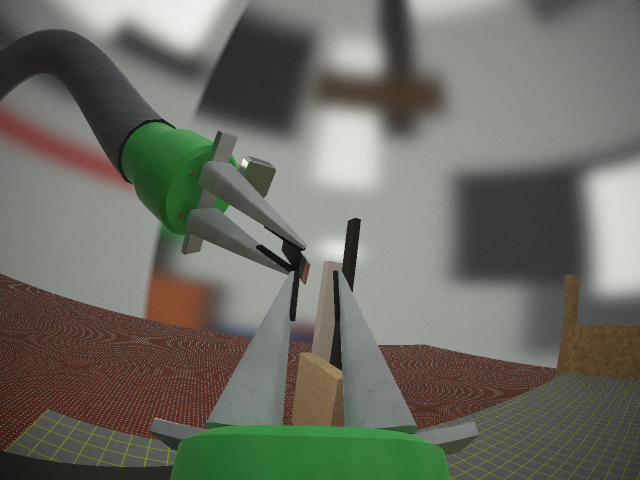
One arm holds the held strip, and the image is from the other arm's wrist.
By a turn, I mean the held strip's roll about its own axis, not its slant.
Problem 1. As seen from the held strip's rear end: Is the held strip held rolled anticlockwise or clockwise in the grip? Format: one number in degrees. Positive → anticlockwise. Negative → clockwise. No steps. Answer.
-12

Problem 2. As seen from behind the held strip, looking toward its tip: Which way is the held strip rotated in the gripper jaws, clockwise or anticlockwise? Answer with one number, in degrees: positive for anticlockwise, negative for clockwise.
-12

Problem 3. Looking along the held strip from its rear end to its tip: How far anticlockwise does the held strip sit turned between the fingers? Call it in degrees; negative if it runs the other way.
-12
